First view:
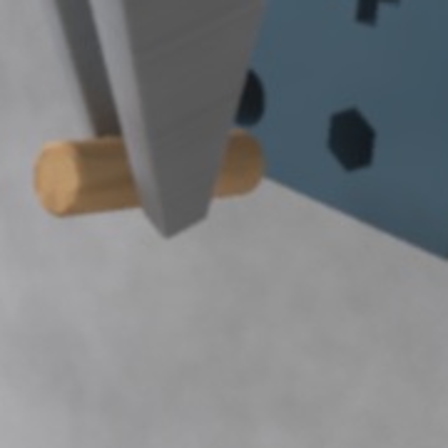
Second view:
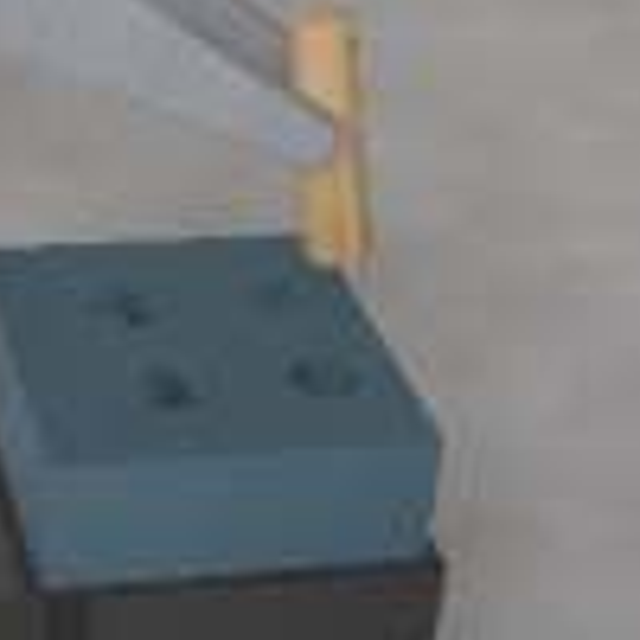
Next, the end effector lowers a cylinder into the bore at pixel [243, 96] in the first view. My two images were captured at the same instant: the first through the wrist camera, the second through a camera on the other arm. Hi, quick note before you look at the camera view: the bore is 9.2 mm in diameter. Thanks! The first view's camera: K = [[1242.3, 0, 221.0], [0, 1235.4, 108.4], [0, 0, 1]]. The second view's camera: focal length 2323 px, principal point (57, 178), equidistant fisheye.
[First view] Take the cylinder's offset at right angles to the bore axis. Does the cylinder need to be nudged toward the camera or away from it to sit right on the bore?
Away from it
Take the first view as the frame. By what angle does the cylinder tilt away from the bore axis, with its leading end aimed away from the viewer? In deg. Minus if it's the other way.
+10
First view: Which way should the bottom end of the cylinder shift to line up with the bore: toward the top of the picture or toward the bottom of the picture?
Up
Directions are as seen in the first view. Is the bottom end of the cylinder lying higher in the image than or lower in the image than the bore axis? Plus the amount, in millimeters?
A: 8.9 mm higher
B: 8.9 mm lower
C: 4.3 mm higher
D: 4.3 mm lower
B
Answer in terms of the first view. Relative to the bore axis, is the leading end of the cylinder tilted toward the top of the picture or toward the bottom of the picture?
Down
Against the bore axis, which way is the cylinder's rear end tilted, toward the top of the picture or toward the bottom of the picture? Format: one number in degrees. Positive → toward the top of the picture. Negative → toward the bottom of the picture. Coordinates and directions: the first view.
+5
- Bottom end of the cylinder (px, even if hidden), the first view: (241, 162)
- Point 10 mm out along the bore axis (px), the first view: (191, 106)
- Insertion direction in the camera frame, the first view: [0.74, -0.14, 0.65]
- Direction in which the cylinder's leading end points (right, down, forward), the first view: [0.64, -0.03, 0.77]
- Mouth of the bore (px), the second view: (326, 379)
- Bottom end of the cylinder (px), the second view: (339, 257)
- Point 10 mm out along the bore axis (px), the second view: (335, 311)
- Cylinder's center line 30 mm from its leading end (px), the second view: (322, 40)
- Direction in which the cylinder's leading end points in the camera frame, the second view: [0.12, 0.92, 0.37]
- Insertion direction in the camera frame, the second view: [-0.06, 0.89, 0.44]
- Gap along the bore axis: 11.1 mm
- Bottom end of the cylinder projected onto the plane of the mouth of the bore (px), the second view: (329, 329)
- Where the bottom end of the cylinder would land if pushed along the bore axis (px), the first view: (300, 148)
